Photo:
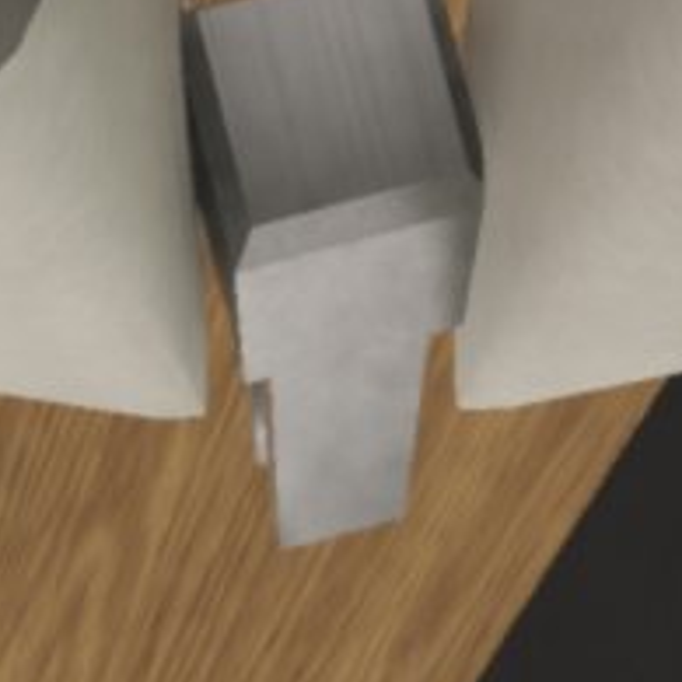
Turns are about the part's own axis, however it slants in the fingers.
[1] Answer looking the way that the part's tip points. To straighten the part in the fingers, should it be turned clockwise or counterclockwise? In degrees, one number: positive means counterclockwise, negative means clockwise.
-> -13
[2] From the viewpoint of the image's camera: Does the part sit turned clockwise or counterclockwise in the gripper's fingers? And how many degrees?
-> Counterclockwise, 13°
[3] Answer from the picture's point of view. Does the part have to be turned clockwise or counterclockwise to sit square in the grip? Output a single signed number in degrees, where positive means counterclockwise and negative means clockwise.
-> -13
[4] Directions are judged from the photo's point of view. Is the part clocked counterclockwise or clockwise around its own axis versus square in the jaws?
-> Counterclockwise
